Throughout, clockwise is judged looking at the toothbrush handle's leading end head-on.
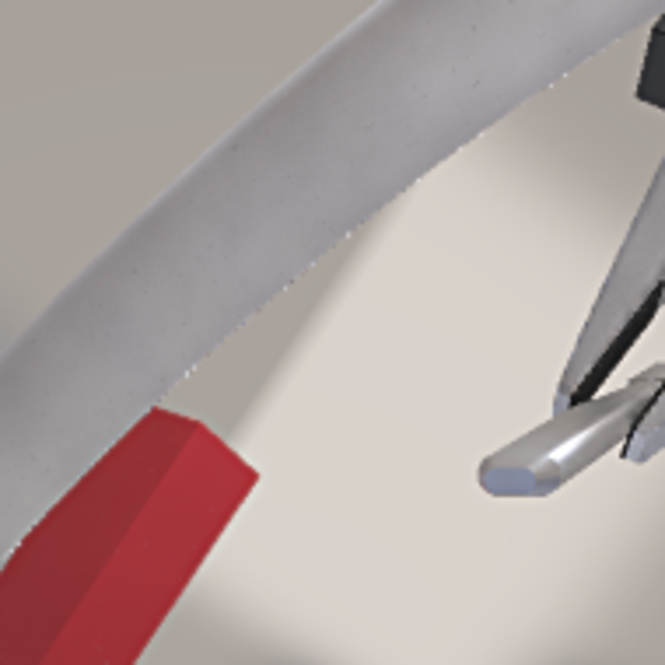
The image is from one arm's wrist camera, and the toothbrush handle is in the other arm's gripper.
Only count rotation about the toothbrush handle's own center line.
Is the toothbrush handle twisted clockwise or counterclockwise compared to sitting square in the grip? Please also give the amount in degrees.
counterclockwise, 28.9 degrees
